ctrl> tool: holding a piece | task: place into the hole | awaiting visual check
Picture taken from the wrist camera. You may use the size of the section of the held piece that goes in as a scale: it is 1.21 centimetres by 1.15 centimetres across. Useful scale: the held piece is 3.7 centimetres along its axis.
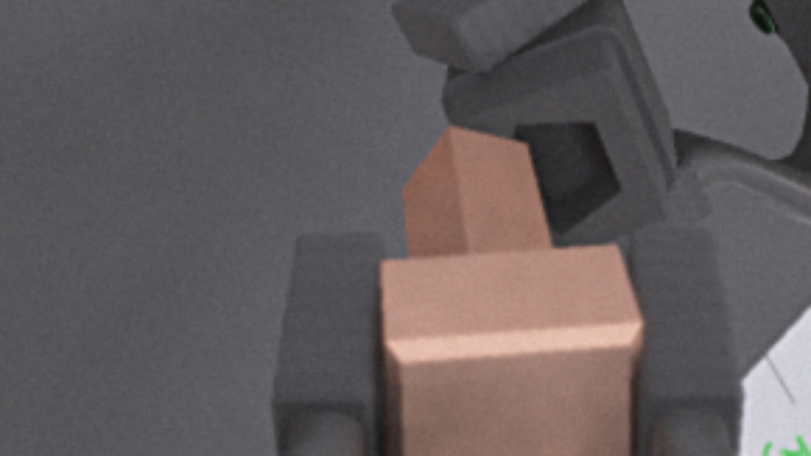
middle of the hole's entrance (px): (558, 173)
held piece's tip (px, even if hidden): (470, 181)
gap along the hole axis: 9 mm
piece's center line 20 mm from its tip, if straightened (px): (454, 285)
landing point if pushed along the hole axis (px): (477, 142)

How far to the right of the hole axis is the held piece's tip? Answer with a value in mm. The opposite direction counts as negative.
-8

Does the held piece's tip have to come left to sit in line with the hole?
no

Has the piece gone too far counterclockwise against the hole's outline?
No

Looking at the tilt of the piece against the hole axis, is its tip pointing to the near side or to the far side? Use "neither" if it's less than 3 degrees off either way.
near side

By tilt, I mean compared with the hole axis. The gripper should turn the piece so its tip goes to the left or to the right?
So the tip goes to the right.

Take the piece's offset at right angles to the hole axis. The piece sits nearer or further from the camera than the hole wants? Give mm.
Nearer, 2 mm.

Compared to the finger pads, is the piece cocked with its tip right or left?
left
